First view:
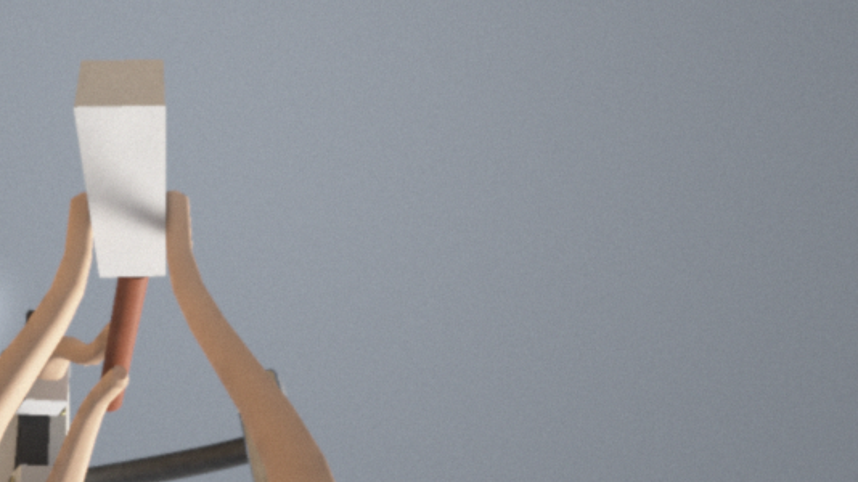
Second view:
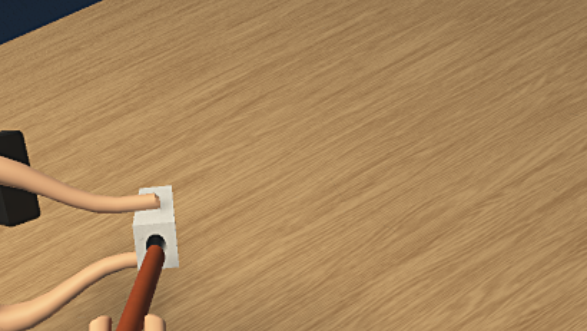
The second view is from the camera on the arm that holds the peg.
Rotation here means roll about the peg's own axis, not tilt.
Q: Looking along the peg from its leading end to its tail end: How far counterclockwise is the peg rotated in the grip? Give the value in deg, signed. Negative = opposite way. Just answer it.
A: -3
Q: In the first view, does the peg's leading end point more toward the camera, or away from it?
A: Toward
